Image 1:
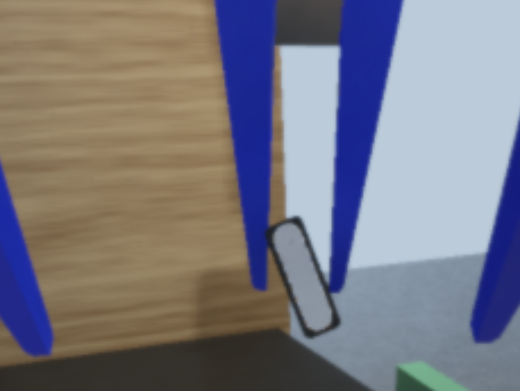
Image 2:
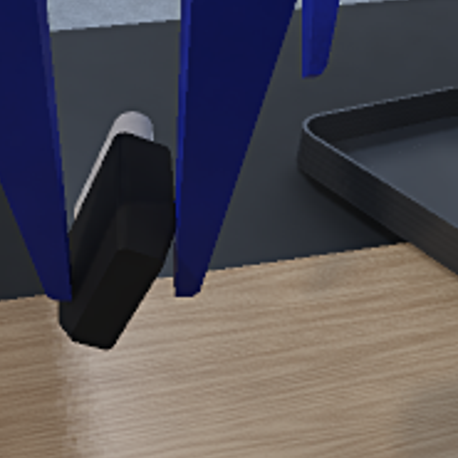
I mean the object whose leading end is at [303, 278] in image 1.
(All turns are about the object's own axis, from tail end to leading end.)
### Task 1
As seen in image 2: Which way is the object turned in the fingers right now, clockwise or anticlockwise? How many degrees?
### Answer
Clockwise, 24 degrees
